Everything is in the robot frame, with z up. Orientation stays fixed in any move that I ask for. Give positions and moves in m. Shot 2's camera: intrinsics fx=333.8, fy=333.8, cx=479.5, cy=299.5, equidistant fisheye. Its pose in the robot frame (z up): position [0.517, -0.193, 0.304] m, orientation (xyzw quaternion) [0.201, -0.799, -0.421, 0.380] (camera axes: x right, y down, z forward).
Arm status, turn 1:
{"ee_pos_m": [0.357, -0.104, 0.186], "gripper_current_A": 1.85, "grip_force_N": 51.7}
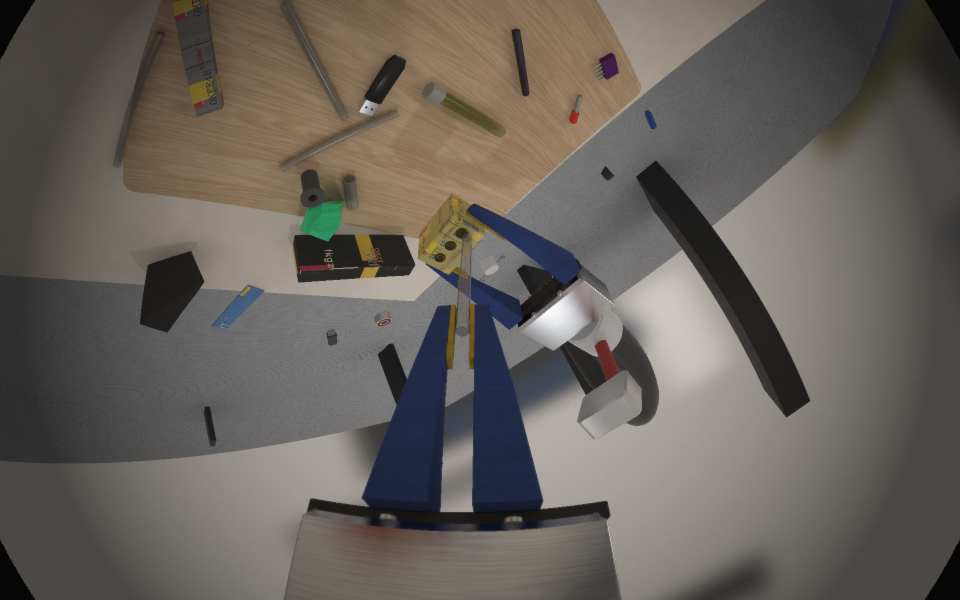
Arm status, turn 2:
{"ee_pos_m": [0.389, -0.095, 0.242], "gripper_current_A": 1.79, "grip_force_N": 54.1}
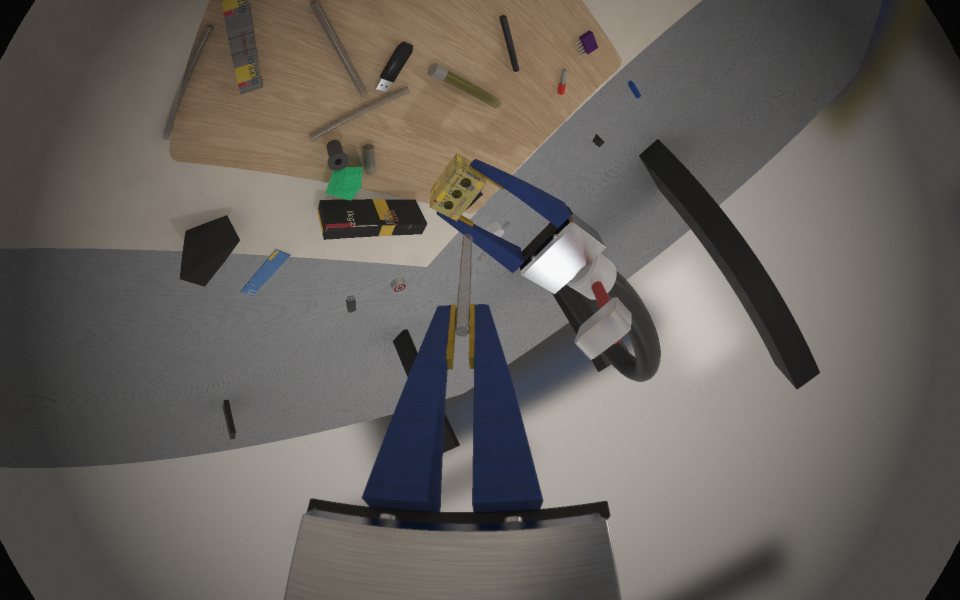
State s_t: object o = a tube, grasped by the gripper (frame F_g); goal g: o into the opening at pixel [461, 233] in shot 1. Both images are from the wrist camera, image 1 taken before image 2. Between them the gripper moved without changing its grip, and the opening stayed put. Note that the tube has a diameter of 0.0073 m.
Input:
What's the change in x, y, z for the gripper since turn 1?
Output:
[0.032, 0.009, 0.056]
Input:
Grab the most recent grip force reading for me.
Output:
54.1 N
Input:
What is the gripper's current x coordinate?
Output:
0.389 m
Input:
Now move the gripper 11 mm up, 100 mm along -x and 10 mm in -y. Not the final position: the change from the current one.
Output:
[-0.100, -0.010, 0.011]
